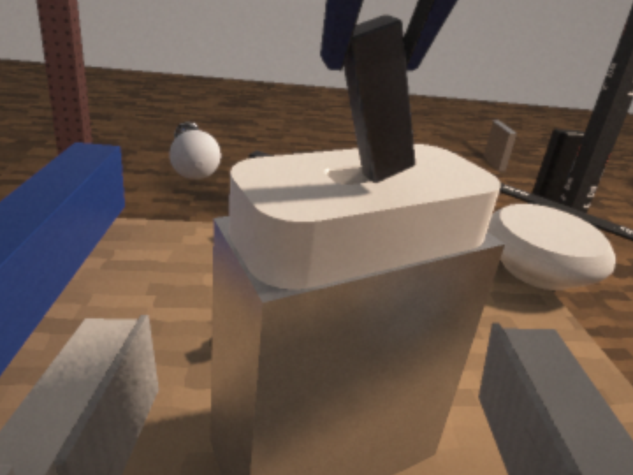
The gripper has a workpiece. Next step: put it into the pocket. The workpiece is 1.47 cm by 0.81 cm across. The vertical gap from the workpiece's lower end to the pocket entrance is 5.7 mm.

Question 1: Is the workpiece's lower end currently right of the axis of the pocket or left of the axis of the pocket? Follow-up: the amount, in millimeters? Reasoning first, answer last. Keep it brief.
Tip at x=389, y=169, pocket at x=355, y=174
Gap along the axis ≈ 5.7 mm
Pushed straight in, it lands at x=385, y=187
Its miss has a component of 31.8 px right
Scale that way ≈ 3.3 px/mm
Offset = 31.8 / 3.3 = 9.6 mm
So: 9.6 mm right

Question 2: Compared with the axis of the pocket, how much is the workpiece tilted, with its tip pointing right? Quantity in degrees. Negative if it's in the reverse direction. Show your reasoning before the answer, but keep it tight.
Tip at x=389, y=169
30 mm back along its center line: x=375, y=74
If it were straight, that would be at x=408, y=66
The difference has a component of 31.2 px left
At about 3.87 px/mm, that's 31.2 / 3.87 = 8.1 mm
Its tail end leans asin(8.1 / 30) = 16° that way, so its tip points right
So: +16

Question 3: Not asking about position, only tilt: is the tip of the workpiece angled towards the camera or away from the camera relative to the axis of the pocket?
Away

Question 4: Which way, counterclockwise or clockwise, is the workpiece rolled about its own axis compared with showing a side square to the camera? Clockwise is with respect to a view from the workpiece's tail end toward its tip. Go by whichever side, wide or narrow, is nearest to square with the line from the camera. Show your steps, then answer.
Across its tip, its midline runs from x=369, y=178 to x=408, y=161
Square to the camera, that would run from x=366, y=173 to x=412, y=166
So it's rolled about 28° counterclockwise
So: Counterclockwise

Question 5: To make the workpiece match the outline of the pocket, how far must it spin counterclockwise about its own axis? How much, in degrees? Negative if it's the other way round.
+3

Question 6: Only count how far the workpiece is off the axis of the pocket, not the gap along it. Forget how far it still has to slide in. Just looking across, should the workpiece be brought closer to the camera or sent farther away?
farther away

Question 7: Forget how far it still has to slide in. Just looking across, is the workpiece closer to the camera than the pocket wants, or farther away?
closer
